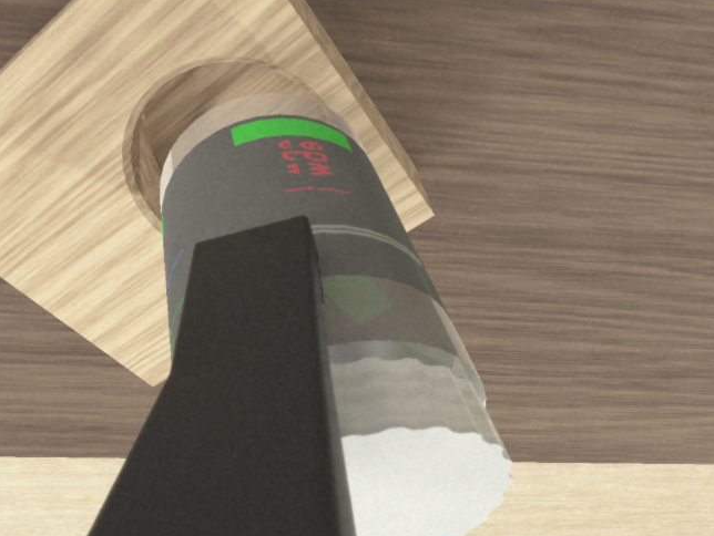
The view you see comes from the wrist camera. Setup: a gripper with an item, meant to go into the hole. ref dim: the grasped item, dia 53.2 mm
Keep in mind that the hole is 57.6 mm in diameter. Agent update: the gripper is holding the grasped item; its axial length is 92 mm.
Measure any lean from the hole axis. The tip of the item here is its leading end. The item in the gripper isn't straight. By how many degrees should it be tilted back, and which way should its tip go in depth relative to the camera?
5°, tip away from the camera

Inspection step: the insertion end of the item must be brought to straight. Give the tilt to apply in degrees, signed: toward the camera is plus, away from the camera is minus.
-5°

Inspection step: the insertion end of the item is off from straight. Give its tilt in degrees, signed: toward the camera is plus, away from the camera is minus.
5°

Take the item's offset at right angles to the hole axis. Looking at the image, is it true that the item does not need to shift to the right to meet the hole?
Yes

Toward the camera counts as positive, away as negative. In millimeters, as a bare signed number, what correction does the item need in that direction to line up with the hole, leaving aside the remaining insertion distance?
-3.4

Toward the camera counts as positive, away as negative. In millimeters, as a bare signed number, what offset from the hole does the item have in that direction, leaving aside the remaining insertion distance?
3.4

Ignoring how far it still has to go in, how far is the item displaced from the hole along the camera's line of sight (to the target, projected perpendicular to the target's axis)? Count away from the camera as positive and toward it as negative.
-3.4 mm

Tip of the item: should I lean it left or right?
Right.

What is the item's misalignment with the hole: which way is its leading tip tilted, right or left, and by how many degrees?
Left, 9 degrees
